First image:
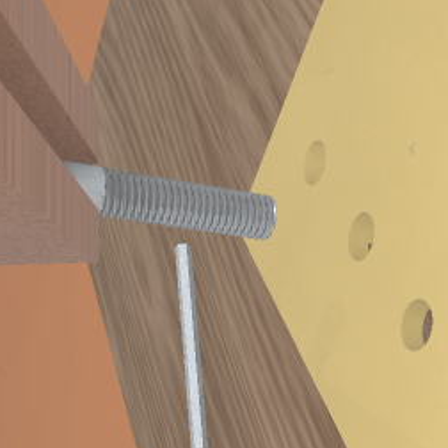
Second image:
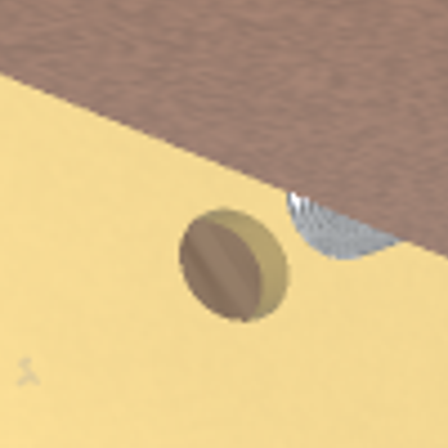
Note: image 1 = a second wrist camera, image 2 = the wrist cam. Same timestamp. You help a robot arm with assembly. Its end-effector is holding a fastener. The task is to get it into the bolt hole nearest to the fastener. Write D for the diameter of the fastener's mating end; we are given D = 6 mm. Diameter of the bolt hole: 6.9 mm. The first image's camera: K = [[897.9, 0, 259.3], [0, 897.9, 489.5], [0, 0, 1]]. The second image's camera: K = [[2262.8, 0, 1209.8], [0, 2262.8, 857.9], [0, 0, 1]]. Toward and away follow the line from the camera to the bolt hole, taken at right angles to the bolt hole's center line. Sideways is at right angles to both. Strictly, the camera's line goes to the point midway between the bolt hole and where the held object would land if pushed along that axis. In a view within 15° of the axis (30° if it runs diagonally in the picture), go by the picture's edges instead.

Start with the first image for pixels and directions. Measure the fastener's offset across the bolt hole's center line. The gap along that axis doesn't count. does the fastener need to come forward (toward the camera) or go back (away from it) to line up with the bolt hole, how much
back, 1.6 mm
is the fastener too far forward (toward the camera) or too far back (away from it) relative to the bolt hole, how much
too far forward, 1.6 mm
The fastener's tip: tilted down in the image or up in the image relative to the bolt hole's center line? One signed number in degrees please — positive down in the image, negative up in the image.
0
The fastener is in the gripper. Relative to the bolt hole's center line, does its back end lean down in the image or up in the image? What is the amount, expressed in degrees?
0°
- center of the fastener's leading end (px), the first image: x=267, y=218
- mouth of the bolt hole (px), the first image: x=360, y=236
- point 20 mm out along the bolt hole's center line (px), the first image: x=237, y=217
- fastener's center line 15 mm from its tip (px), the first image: x=163, y=201
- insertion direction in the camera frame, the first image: [0.89, 0.00, 0.46]
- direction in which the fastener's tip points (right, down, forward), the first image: [0.89, 0.00, 0.46]
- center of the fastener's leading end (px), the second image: x=335, y=208
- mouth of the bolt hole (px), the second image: x=235, y=265
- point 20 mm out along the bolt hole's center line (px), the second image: x=396, y=202
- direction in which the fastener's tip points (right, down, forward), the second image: [-0.74, 0.00, 0.67]
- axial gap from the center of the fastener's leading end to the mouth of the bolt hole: 16.3 mm
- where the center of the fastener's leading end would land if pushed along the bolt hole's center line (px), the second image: x=207, y=259
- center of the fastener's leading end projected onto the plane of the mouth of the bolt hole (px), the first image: x=367, y=233
